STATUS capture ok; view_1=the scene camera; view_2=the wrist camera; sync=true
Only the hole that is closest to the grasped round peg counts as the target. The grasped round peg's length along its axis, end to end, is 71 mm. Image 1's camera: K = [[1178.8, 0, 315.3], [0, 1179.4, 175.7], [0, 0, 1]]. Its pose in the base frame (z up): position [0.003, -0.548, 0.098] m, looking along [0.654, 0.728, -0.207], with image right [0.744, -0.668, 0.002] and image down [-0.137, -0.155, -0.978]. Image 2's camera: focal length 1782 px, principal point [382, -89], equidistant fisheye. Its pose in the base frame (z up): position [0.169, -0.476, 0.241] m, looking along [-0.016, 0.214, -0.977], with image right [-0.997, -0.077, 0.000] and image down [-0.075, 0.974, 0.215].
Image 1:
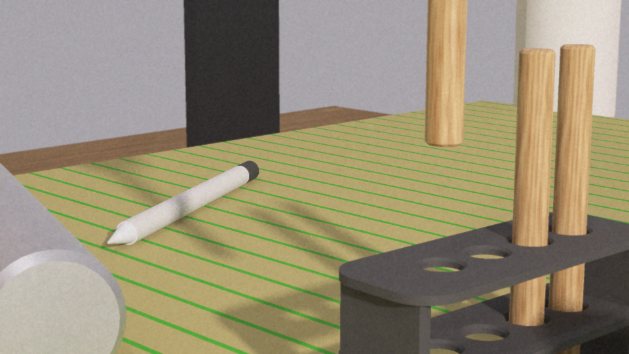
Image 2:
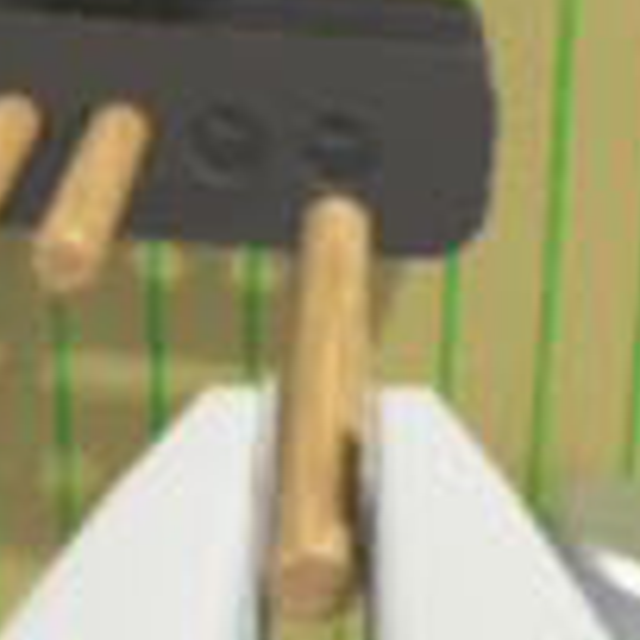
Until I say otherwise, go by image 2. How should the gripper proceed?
It's lined up and straight, so push it straight in.
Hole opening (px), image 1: [441, 264]
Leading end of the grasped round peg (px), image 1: [443, 144]
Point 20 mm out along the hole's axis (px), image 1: [444, 163]
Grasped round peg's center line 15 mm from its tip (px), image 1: [445, 65]
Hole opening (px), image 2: [337, 153]
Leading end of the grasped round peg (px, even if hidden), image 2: [335, 227]
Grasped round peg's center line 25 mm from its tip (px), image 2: [329, 324]
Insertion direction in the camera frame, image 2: [0.00, -0.21, 0.98]
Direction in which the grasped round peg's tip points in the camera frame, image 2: [0.00, -0.21, 0.98]
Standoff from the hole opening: 23.9 mm
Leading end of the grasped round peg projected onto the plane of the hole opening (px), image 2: [340, 153]
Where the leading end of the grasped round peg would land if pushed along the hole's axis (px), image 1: [440, 264]
